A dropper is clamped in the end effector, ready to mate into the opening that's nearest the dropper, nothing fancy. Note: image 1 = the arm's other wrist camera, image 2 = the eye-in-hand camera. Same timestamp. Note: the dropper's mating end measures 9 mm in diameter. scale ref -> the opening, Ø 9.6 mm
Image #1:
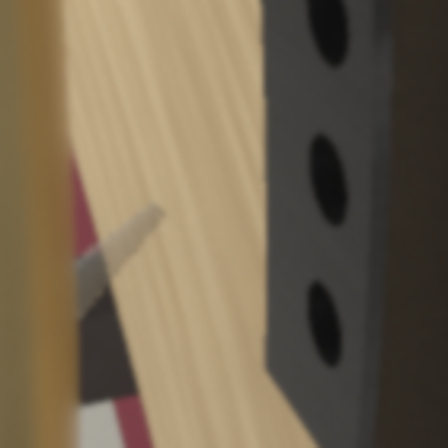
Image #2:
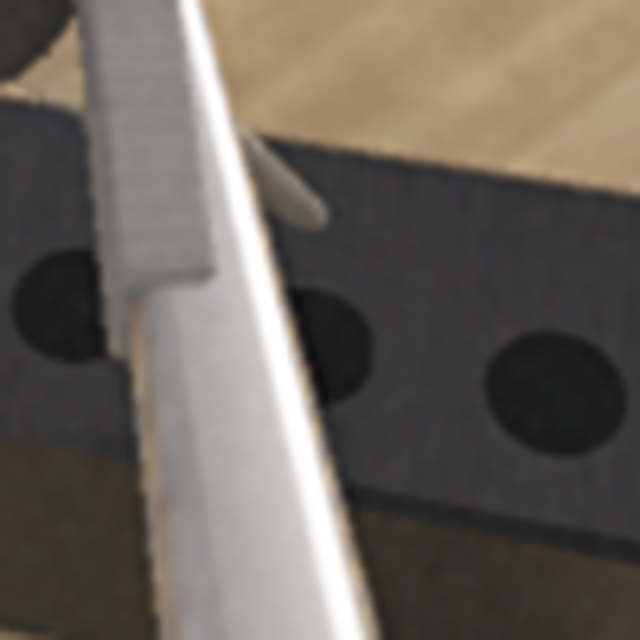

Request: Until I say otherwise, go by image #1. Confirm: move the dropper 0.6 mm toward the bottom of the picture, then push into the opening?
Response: No. Tilt the dropper's back end 32 deg toward the top of the picture and 10 deg nearer to the camera, pivoting on its tip. Then make that move, and slide it straight in.
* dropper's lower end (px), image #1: [159, 208]
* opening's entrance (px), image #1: [327, 180]
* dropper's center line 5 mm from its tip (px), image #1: [122, 244]
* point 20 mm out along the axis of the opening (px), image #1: [140, 218]
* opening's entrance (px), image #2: [307, 347]
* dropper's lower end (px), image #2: [316, 219]
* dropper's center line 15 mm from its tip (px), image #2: [181, 122]
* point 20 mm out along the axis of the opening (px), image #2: [305, 201]
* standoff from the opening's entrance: 18.1 mm
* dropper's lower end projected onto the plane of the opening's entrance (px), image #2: [316, 349]
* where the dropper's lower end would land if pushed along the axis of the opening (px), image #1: [328, 174]
